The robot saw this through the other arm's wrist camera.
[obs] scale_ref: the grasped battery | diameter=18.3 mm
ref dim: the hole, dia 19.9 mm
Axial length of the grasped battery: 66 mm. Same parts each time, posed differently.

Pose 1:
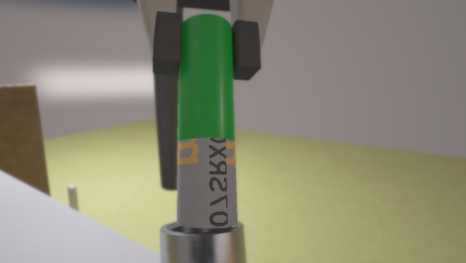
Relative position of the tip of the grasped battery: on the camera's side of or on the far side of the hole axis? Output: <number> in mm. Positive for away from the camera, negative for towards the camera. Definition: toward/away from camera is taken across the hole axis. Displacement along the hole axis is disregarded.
-4.9

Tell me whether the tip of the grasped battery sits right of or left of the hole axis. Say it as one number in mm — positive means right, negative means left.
+1.8
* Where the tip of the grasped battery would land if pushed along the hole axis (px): x=207, y=227

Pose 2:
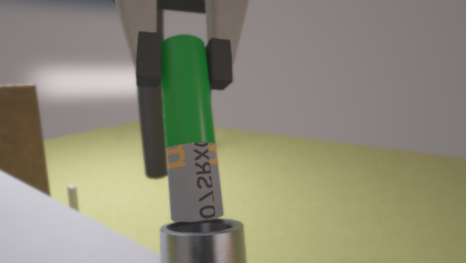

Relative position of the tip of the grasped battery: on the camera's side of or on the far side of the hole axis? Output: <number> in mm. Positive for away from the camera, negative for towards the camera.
+6.1

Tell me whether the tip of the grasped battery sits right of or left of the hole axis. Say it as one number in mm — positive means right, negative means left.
-1.2
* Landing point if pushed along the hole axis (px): x=197, y=221

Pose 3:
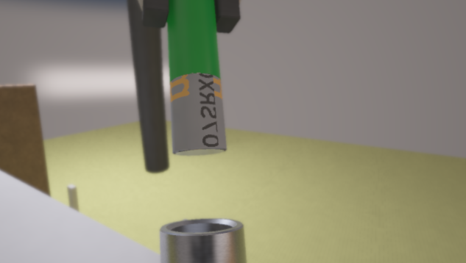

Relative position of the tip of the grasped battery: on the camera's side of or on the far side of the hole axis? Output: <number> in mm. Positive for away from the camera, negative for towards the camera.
+0.2

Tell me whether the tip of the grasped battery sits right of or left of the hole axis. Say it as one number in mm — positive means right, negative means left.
+0.8
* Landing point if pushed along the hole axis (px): x=203, y=224

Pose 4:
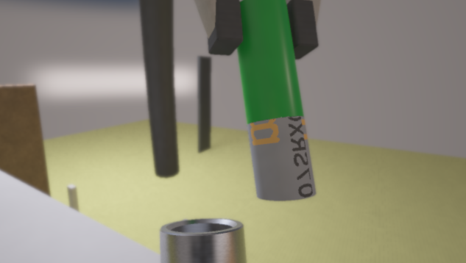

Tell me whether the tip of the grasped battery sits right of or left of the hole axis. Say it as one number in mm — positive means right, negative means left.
+27.4
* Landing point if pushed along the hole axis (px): x=288, y=219

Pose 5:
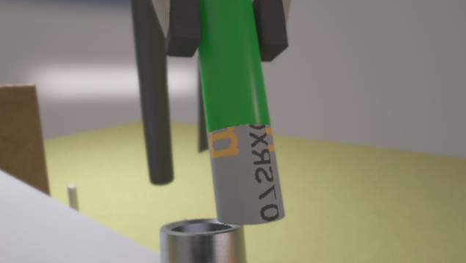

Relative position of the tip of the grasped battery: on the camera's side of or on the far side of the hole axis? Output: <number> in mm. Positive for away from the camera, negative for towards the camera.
-10.6

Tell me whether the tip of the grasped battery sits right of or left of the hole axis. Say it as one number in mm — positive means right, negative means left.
+14.5
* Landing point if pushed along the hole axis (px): x=251, y=230

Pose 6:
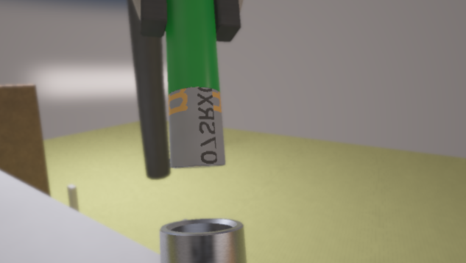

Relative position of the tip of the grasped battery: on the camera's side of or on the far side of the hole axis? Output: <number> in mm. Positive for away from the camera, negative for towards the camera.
0.0

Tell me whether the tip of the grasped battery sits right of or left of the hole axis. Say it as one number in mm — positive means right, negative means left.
0.0
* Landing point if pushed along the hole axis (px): x=201, y=224

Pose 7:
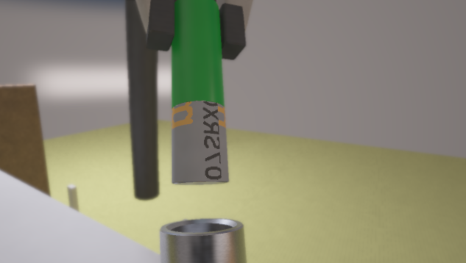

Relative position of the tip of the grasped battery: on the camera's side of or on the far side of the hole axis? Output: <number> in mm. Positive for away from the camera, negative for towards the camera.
-2.5

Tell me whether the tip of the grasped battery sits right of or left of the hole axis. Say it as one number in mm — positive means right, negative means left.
+0.4
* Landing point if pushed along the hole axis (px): x=202, y=226

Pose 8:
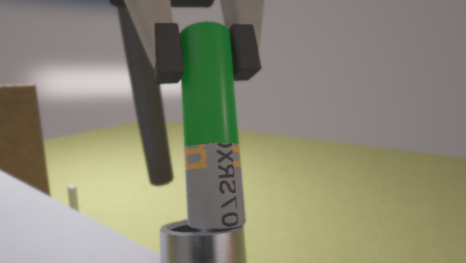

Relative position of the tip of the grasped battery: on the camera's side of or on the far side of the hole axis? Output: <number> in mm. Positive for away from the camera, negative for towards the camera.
-0.5

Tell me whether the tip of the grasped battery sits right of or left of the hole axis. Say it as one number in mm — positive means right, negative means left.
+4.8
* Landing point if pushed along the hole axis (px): x=216, y=224
